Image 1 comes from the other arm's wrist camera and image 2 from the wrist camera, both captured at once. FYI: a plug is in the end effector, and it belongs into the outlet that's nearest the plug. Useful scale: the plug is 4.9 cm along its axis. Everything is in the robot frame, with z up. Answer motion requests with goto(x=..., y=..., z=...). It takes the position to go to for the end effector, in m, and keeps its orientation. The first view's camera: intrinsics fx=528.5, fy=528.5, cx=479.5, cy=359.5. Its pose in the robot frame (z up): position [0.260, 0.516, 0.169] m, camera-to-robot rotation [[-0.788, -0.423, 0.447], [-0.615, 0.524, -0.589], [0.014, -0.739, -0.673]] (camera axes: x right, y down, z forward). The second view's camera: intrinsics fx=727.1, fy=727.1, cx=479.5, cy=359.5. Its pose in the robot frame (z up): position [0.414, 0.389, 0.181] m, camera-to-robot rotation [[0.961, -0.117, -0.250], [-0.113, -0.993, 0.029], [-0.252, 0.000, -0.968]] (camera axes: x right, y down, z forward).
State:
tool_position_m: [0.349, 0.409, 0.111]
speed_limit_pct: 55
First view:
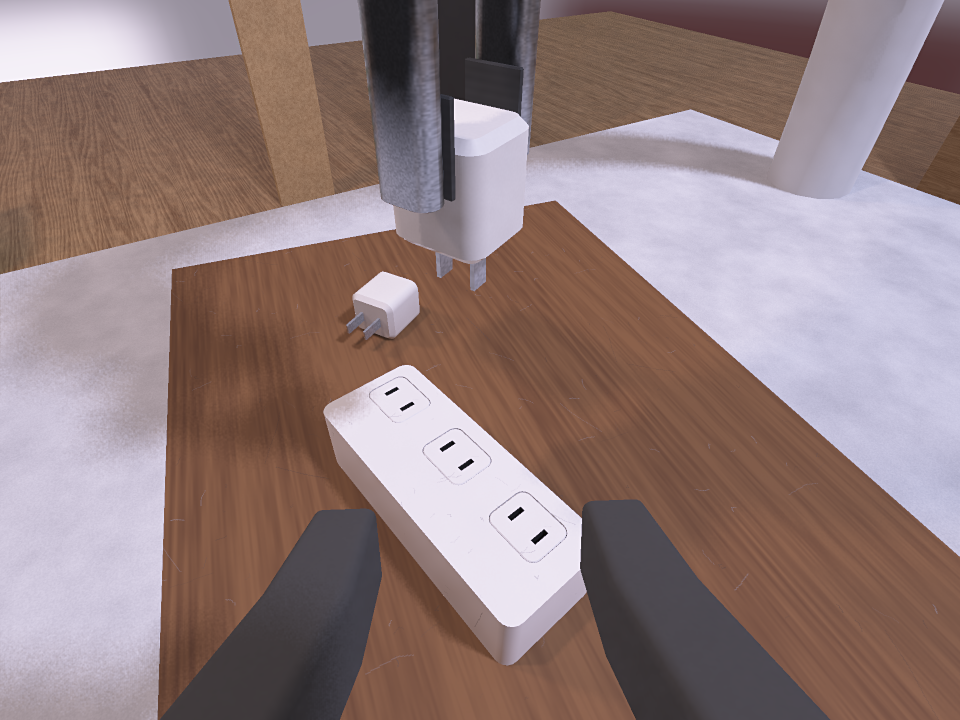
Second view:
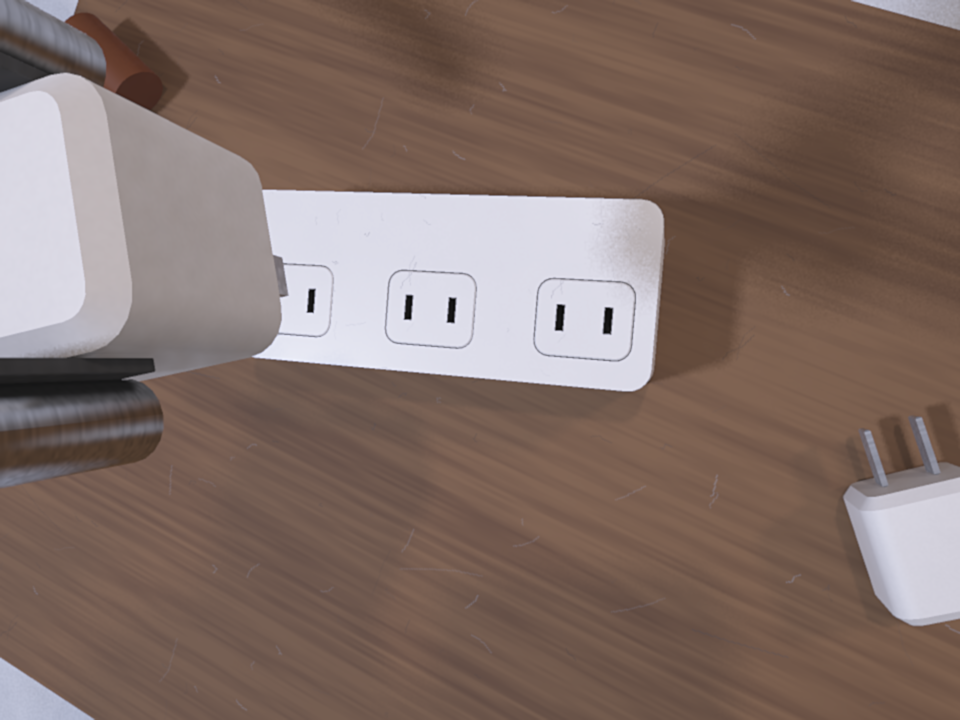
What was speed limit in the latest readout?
55%
